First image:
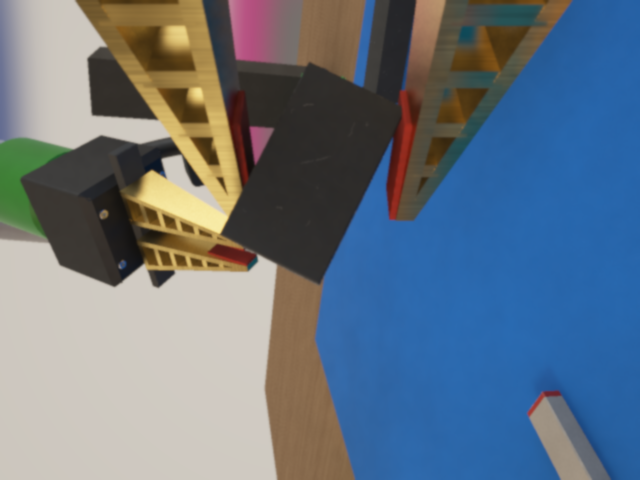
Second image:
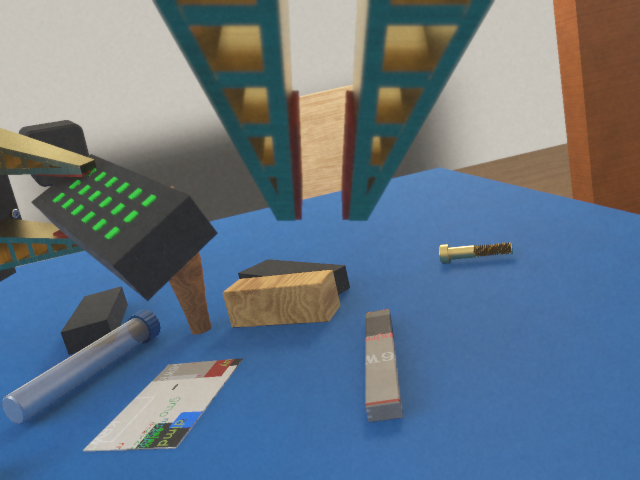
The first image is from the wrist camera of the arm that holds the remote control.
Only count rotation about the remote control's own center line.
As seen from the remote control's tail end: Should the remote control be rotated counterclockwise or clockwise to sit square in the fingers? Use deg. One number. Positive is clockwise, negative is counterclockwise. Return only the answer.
-27
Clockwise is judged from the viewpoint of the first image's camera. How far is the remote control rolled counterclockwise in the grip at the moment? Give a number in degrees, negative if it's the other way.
-27
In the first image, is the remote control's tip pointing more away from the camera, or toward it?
Away
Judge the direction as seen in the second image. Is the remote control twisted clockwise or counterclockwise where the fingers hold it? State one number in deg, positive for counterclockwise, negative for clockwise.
27
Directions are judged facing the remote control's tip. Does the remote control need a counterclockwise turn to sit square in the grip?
No
